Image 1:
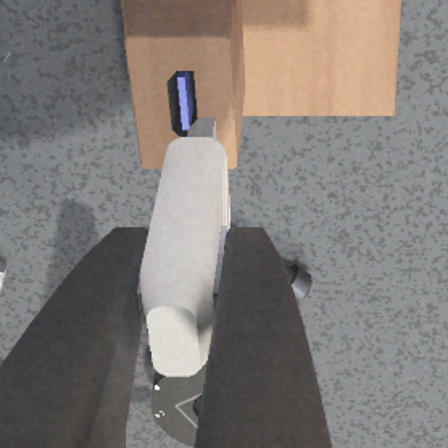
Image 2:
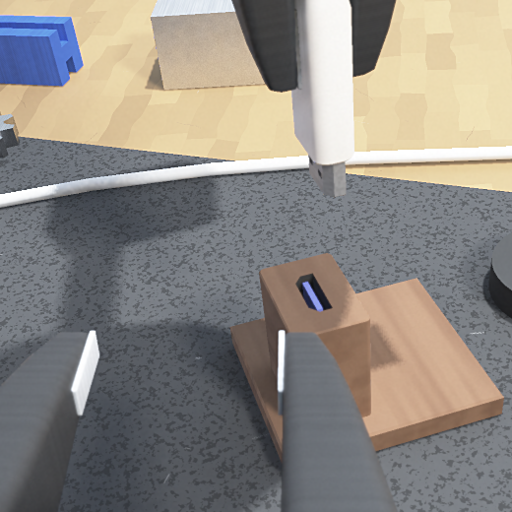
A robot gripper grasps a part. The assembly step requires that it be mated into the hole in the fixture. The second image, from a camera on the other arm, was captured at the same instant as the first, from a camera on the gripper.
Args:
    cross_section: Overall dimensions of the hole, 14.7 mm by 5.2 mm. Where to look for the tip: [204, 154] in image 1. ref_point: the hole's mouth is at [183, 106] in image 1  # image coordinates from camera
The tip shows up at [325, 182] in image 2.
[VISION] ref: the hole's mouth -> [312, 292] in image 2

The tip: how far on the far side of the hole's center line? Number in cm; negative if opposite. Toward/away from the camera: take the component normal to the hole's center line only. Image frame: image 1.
-0.67
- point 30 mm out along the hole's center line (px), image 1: [164, 196]
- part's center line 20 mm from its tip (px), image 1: [192, 225]
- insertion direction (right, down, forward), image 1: [0.00, -0.63, 0.77]
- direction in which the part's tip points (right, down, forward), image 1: [0.00, -0.63, 0.77]
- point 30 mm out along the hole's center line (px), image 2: [303, 182]
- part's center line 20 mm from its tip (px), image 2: [321, 96]
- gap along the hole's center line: 2.55 cm
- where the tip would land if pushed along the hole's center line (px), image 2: [330, 273]
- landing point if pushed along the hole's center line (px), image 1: [216, 81]
